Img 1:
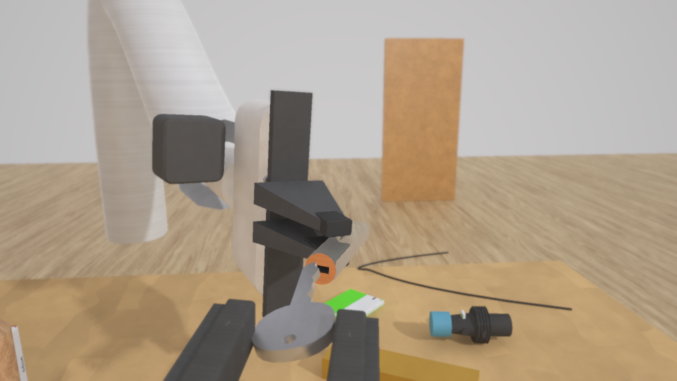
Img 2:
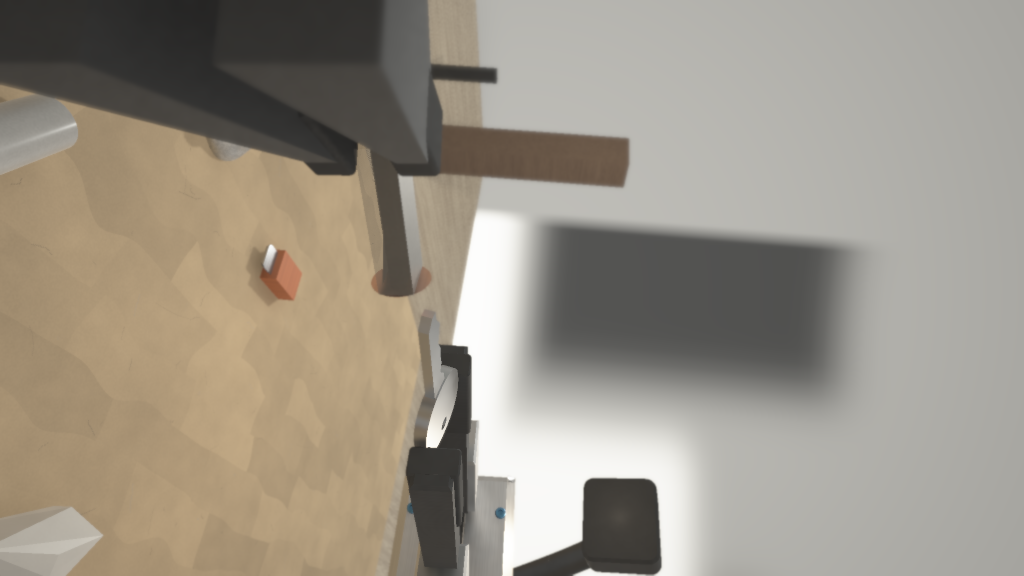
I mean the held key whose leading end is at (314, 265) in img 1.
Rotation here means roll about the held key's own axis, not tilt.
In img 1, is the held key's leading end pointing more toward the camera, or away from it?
away

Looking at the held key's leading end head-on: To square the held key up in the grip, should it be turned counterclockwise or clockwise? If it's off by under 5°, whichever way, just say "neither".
counterclockwise
